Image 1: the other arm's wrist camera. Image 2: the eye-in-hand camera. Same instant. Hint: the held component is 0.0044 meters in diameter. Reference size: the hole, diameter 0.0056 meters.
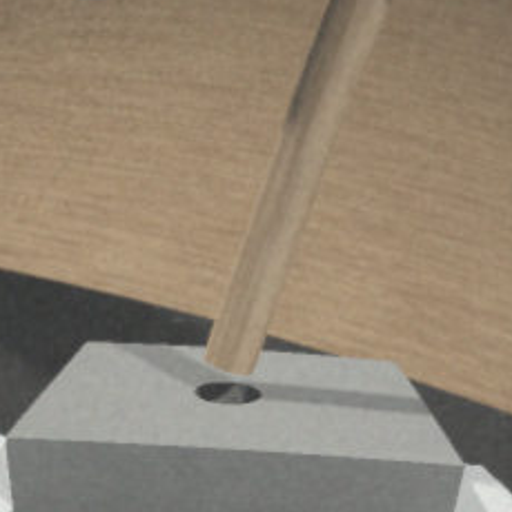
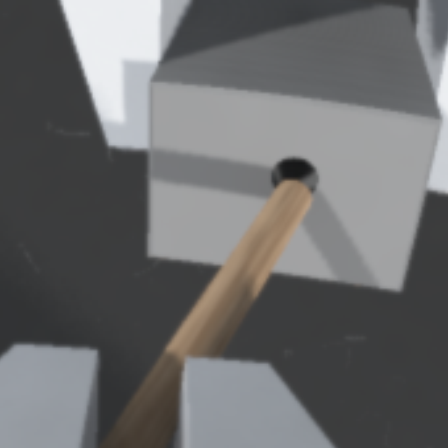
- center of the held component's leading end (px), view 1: (228, 364)
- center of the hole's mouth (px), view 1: (227, 392)
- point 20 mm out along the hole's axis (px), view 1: (245, 147)
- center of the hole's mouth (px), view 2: (294, 178)
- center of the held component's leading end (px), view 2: (293, 196)
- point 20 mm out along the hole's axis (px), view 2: (285, 276)
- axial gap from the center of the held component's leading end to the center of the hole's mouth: 2.1 mm
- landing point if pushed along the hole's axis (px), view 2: (294, 187)
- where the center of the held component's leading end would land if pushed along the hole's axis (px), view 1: (227, 387)
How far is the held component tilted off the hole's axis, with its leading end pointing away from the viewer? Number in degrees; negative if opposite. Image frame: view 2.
1
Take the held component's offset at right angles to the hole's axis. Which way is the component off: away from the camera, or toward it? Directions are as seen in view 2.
away
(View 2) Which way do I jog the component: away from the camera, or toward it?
toward
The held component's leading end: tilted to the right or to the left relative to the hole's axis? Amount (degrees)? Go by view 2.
14° right
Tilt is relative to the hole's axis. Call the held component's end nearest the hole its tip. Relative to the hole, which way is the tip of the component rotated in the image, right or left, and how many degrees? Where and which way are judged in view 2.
Right, 14 degrees
